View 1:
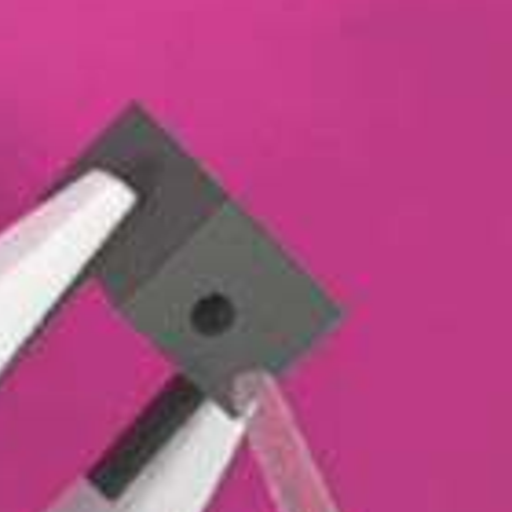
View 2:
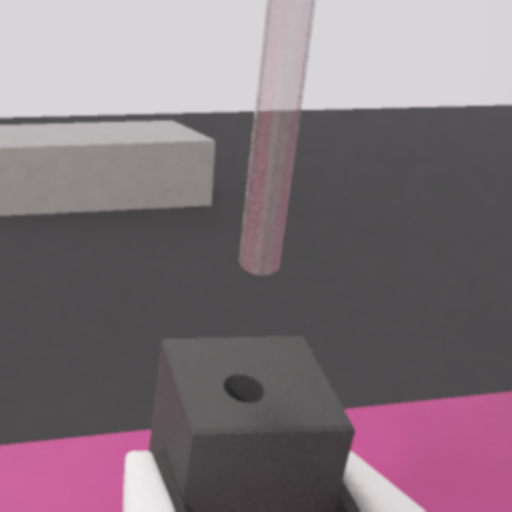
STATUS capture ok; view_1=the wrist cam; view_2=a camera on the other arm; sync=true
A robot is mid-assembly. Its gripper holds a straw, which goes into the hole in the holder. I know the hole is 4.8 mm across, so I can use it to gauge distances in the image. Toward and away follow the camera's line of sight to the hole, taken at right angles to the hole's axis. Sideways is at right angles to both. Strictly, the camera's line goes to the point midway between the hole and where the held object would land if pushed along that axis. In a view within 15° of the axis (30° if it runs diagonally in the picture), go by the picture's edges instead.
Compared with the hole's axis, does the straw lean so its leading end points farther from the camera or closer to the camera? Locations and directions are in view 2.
Farther

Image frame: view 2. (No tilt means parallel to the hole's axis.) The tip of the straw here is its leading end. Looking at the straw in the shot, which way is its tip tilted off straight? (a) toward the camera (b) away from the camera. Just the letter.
b

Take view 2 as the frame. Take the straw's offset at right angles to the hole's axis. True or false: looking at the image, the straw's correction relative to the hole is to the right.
True

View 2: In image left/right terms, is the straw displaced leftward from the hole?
Yes

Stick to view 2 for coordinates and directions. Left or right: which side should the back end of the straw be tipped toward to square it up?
Right

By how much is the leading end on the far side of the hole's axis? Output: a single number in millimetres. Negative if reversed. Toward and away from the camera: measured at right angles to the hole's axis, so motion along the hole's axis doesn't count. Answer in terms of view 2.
-1.8
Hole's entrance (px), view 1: (212, 315)
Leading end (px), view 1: (253, 390)
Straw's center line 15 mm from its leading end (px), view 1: (285, 462)
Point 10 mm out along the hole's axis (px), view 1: (243, 353)
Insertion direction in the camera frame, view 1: [-0.22, -0.37, 0.90]
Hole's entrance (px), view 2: (243, 388)
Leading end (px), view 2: (259, 262)
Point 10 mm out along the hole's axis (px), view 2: (256, 320)
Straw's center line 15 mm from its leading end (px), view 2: (273, 145)
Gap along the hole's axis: 18.9 mm
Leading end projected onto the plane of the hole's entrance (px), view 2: (235, 396)
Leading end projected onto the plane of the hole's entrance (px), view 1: (194, 316)
